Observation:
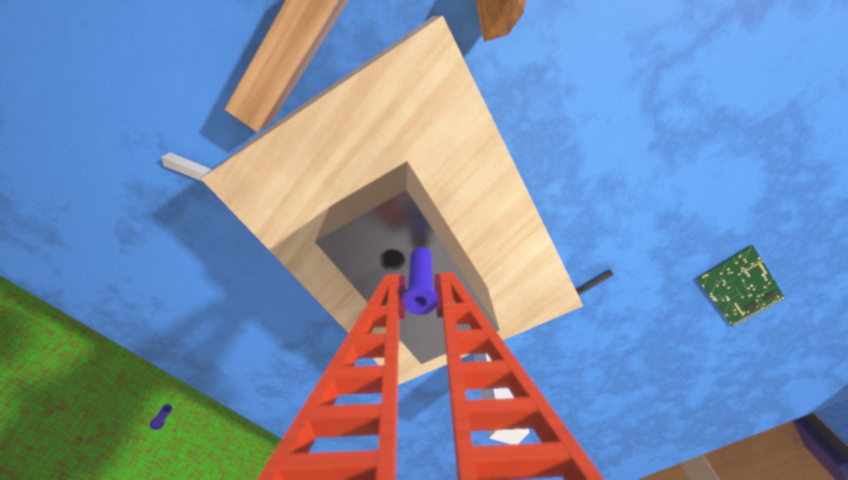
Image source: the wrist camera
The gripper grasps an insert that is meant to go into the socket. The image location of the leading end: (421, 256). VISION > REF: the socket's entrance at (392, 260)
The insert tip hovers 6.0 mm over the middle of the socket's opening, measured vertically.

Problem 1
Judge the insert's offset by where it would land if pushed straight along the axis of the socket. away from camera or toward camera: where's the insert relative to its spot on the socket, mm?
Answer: toward camera, 5.8 mm
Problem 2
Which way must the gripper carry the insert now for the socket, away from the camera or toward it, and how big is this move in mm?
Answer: Away from the camera, 5.8 mm.
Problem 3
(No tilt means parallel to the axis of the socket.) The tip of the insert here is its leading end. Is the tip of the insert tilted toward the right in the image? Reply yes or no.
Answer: yes
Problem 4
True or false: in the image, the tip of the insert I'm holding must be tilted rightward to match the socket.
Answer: False
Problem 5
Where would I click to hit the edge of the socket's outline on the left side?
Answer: (381, 259)
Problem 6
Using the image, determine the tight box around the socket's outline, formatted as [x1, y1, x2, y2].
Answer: [381, 251, 402, 268]
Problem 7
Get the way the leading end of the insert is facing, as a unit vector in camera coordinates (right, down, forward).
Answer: [0.01, -0.51, 0.86]
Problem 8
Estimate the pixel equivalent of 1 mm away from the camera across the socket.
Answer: 2.1
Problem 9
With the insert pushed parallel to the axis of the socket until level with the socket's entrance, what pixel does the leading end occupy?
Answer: (420, 248)
